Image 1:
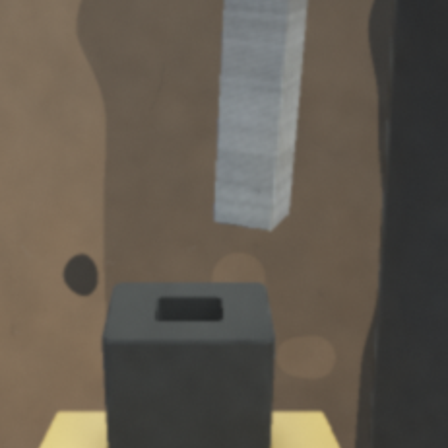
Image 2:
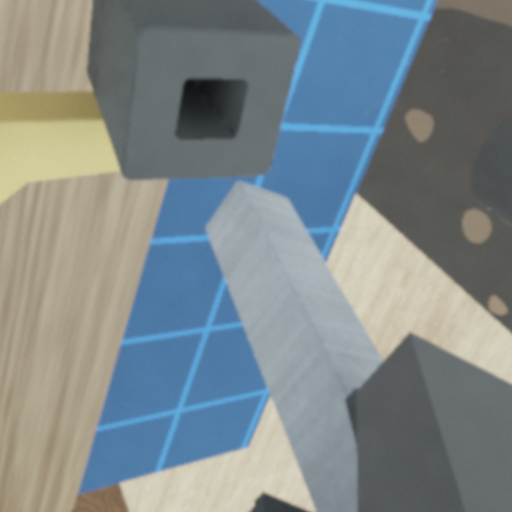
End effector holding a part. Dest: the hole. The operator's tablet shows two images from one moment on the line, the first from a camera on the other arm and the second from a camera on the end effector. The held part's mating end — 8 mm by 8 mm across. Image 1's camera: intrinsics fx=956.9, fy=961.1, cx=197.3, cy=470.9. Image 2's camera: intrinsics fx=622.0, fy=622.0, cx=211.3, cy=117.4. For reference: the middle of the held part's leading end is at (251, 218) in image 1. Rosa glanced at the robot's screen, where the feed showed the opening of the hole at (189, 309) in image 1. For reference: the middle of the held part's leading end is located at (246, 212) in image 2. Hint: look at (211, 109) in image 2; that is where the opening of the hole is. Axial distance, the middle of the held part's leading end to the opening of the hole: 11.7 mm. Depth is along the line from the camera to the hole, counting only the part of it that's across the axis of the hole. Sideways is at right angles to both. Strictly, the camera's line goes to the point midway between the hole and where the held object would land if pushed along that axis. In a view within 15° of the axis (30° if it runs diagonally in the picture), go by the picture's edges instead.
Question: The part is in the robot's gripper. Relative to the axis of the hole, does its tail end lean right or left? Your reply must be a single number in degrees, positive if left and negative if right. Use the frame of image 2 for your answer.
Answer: 3
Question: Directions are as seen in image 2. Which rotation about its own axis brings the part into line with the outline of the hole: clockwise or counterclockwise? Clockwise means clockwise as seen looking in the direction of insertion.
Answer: counterclockwise
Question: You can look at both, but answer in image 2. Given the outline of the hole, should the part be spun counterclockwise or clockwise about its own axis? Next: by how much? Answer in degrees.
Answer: counterclockwise, 21°
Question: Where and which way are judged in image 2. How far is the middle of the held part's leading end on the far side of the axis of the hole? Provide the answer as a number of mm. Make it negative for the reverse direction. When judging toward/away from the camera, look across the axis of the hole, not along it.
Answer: 8.0
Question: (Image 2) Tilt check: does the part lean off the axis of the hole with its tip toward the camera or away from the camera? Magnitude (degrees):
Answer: 0°
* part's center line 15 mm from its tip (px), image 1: (259, 97)
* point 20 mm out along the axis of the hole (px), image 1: (188, 157)
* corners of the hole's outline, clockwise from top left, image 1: (157, 297), (221, 297), (223, 321), (154, 321)
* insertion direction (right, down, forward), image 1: [0.00, 0.86, 0.51]
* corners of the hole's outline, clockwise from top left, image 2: (184, 77), (249, 79), (237, 139), (174, 139)
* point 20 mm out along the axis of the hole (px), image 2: (269, 196)
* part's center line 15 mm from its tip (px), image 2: (290, 303)
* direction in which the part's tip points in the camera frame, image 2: [-0.26, -0.50, 0.82]
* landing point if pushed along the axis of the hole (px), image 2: (216, 162)
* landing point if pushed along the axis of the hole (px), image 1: (249, 303)
